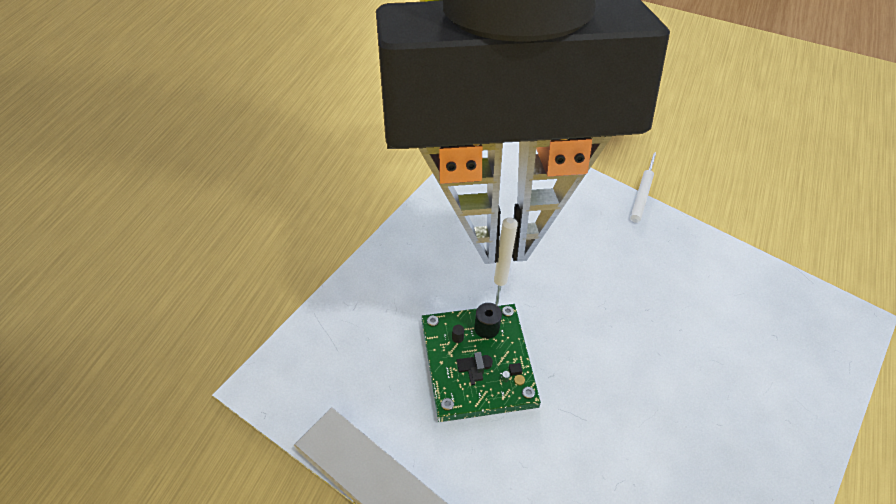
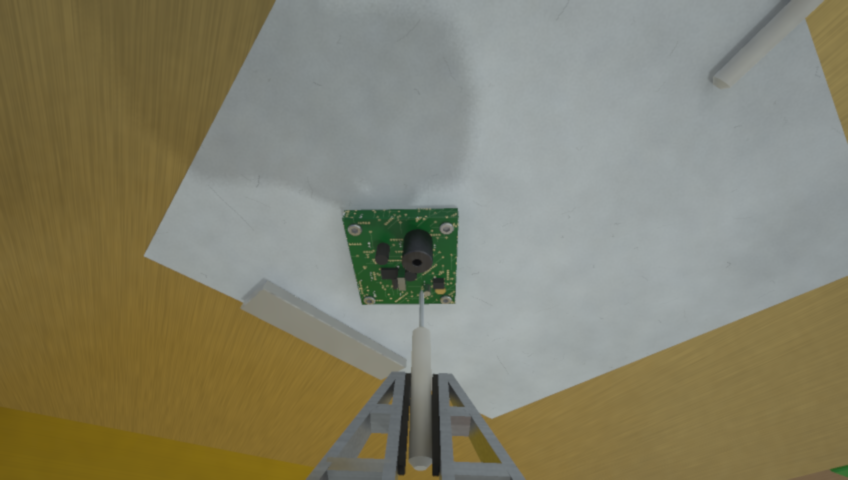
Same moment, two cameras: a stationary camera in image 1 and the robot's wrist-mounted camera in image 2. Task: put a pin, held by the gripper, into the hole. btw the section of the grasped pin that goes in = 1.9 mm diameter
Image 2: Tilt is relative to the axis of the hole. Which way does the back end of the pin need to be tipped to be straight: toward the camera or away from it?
The back end needs to be tipped away from the camera.

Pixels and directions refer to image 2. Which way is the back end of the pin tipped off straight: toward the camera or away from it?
The back end is tipped toward the camera.

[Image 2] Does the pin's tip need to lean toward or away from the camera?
It needs to lean toward the camera.

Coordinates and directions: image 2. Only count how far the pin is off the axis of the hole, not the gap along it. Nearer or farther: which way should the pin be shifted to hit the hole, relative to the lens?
Nearer

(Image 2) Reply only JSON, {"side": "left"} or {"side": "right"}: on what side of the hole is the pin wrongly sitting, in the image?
{"side": "right"}
